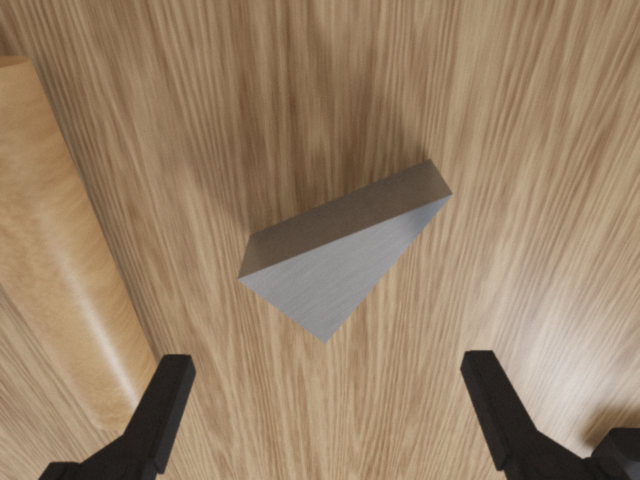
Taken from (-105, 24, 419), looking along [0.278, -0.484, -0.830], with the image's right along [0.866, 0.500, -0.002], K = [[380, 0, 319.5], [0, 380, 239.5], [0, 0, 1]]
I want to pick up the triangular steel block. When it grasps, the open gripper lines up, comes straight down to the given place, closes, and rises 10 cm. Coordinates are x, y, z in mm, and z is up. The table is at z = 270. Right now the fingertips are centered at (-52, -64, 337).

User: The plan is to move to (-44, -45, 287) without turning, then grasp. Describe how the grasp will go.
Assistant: A finger hits the triangular steel block on the way in.
